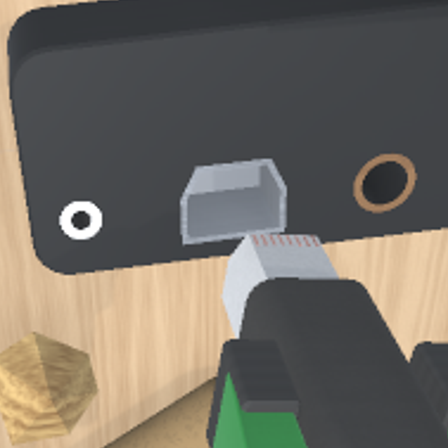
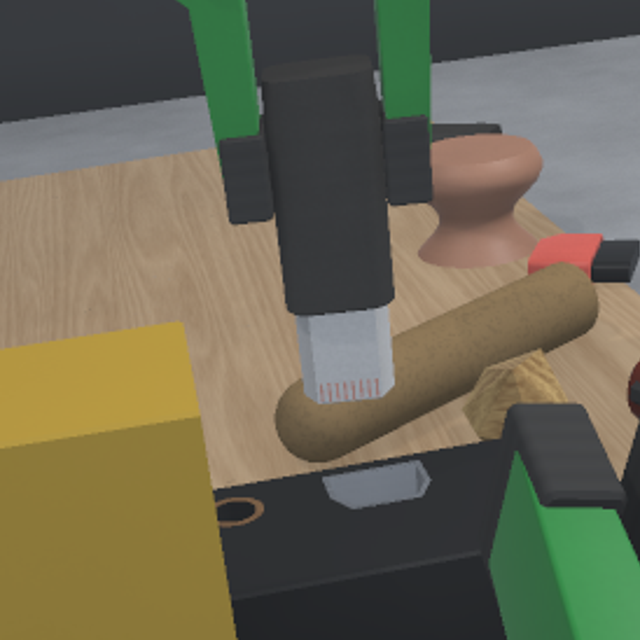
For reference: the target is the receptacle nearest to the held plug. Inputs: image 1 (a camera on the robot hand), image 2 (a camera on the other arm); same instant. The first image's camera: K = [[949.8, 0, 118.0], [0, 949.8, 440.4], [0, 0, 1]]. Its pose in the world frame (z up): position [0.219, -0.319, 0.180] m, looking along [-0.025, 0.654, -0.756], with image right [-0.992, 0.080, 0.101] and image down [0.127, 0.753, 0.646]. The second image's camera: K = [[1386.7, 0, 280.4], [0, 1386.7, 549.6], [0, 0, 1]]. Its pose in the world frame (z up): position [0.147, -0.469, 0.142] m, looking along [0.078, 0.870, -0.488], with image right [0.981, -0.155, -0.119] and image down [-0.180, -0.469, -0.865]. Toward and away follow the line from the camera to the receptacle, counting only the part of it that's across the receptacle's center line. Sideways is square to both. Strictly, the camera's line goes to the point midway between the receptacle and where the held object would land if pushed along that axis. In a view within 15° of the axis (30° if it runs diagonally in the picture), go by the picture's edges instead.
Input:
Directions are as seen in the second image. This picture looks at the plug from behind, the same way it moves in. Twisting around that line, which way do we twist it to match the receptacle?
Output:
Counterclockwise.

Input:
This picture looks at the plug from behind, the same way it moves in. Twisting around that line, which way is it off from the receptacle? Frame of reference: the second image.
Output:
Clockwise.

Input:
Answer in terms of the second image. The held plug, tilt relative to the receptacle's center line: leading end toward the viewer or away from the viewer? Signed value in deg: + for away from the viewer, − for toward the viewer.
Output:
0

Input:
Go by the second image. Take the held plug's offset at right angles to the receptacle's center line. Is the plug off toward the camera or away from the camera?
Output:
away from the camera

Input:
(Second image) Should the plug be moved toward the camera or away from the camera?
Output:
toward the camera

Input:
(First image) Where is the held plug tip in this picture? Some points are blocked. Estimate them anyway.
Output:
[275, 266]

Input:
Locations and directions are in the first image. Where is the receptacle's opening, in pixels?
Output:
[233, 201]

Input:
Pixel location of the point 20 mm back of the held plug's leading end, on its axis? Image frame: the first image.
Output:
[304, 332]

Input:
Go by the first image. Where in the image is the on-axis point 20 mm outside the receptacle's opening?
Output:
[256, 256]

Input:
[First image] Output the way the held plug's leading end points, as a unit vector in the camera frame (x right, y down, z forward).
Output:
[-0.10, -0.65, 0.76]

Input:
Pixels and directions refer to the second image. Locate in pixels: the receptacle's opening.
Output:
[378, 485]

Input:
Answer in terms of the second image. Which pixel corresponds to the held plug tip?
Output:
[349, 388]

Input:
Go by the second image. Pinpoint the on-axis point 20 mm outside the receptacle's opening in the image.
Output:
[369, 388]

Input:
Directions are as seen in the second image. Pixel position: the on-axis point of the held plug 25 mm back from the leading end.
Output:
[335, 257]

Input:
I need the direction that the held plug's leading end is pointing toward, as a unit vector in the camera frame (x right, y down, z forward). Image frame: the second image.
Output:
[0.12, 0.86, 0.49]

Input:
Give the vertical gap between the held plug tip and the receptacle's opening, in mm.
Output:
19.6

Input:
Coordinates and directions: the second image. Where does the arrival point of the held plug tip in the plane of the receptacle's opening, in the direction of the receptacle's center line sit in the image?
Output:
[359, 482]

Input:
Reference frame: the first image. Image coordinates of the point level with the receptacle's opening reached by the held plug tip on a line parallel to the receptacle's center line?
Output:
[251, 212]
